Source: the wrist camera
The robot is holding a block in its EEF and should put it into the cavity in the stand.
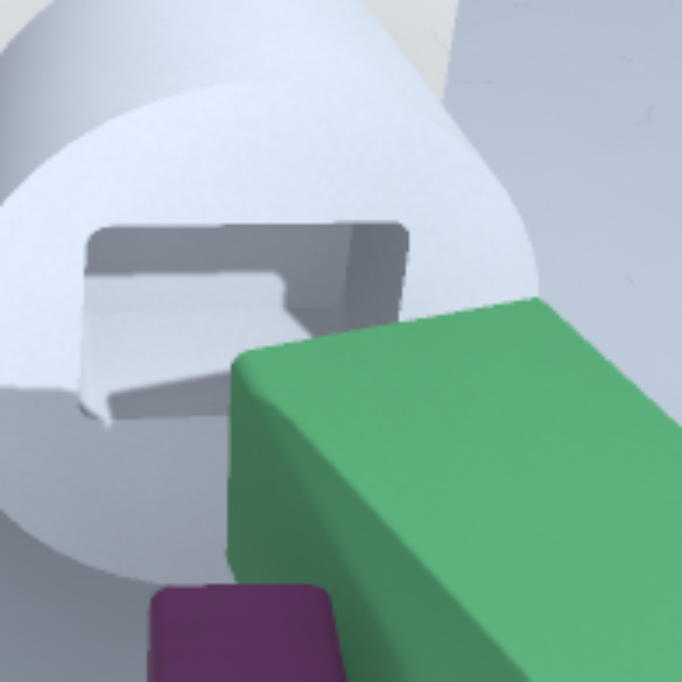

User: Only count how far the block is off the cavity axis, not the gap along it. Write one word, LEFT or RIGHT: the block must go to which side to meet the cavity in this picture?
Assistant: LEFT

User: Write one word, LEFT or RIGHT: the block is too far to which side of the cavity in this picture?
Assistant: RIGHT

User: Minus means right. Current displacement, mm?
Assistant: -9.0 mm

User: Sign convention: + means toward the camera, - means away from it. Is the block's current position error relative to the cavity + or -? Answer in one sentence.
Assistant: The error is -.

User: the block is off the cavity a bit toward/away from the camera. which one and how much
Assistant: away, 4.4 mm

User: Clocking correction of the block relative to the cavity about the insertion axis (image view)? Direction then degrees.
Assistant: CW 2 deg

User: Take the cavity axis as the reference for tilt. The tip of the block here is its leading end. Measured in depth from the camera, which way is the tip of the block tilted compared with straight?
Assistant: Away from the camera

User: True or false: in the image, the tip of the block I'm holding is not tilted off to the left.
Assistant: False

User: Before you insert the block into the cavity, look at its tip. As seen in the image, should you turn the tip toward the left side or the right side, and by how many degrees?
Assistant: The right side, 11 degrees

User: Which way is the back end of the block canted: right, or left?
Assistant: It's canted right.
